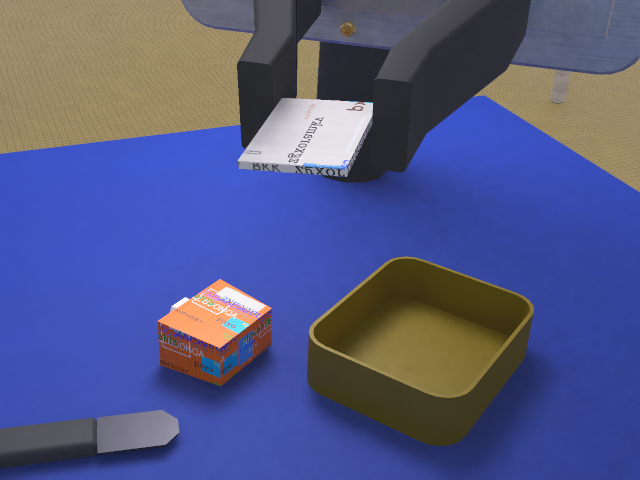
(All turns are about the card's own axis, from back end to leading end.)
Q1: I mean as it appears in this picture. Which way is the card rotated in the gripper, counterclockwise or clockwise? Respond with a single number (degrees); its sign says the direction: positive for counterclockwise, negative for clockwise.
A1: +5
